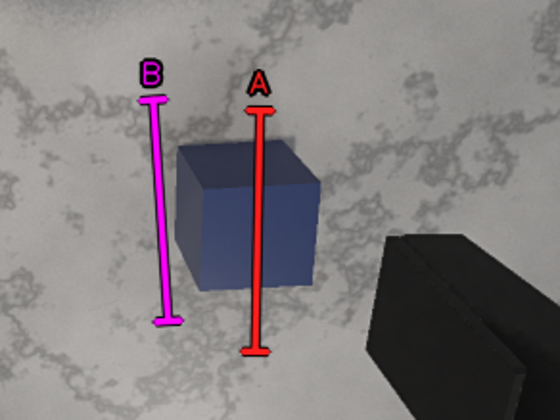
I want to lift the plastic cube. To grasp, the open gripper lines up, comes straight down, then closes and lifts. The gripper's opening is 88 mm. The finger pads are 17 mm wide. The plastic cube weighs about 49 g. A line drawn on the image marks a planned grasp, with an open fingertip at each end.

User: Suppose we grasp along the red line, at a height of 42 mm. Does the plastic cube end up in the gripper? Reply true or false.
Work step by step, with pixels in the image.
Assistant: Open fingertips: [260, 110] and [255, 351]
Way in: clear.
Between the pads: nothing. They close 4 mm short of it.
Answer: false
